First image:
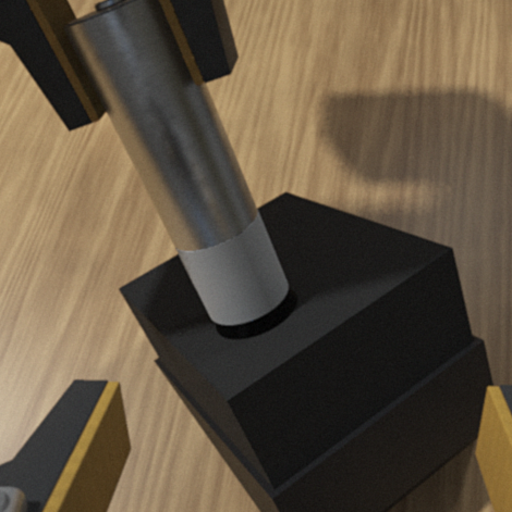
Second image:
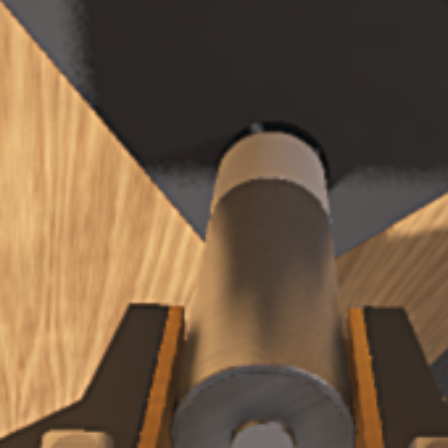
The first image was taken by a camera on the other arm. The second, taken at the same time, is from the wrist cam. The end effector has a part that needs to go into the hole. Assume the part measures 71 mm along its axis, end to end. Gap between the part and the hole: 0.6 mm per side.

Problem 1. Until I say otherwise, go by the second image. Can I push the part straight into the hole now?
Yes. It's lined up and straight, so push it straight in.
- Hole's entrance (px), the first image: (256, 311)
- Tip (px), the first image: (249, 299)
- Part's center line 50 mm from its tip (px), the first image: (160, 106)
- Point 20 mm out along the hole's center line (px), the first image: (225, 244)
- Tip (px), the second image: (270, 182)
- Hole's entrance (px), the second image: (273, 173)
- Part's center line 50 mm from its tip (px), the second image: (266, 333)
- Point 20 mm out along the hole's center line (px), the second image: (271, 219)
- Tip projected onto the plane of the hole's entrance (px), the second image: (271, 174)
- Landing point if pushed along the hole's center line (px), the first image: (254, 312)

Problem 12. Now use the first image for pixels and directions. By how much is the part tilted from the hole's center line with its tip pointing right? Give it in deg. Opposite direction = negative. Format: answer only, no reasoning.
0
